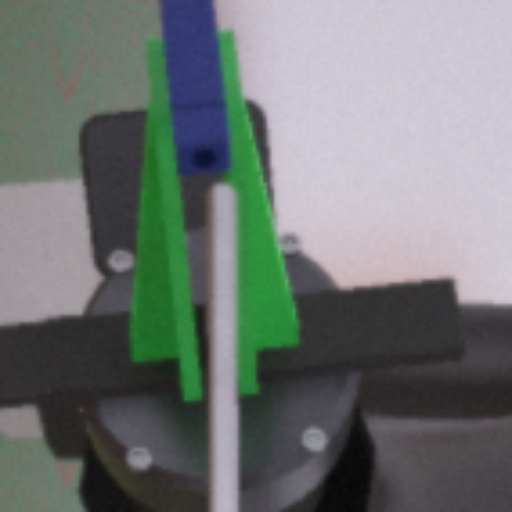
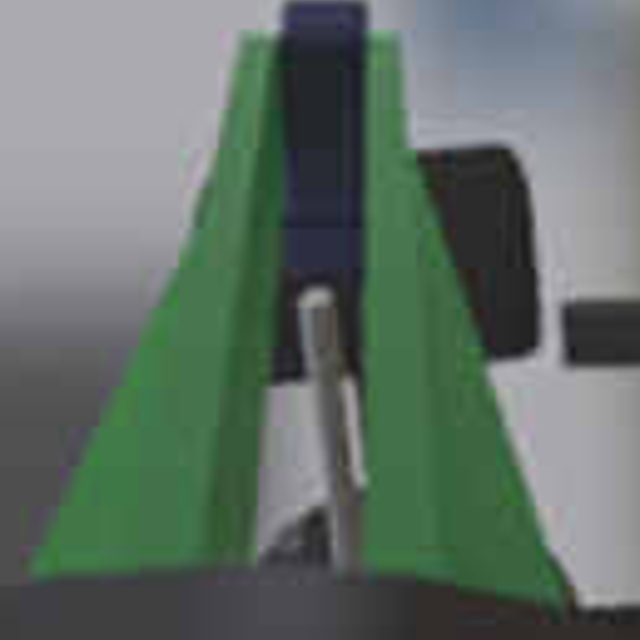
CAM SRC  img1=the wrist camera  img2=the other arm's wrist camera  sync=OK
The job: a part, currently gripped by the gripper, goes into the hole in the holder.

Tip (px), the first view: [221, 190]
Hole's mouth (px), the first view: [203, 158]
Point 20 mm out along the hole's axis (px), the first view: [218, 294]
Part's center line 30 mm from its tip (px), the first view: [222, 428]
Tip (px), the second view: [316, 297]
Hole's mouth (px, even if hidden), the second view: [328, 252]
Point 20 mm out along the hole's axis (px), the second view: [331, 425]
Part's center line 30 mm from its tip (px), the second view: [348, 545]
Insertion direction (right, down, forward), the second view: [0.00, -0.86, -0.52]
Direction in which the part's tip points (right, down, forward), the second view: [-0.10, -0.90, -0.43]
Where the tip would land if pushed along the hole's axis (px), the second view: [314, 198]
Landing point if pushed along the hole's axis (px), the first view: [212, 110]
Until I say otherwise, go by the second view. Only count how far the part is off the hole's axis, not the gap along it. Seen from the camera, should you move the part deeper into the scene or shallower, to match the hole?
Shallower
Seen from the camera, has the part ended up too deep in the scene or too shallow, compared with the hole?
Too deep
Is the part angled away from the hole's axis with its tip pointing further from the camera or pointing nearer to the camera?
Further
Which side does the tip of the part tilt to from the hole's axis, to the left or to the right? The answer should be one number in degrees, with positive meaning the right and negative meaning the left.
-5.3
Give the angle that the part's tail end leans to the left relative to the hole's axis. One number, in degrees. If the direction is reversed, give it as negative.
-5.3
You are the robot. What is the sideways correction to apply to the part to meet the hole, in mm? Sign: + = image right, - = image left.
+1.2 mm
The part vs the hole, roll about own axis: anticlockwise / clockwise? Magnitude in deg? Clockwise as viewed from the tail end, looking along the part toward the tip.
Hard to tell from this view: somewhere between 35.0° clockwise and 14.0° anticlockwise. I'd look again from closer, or from another side.
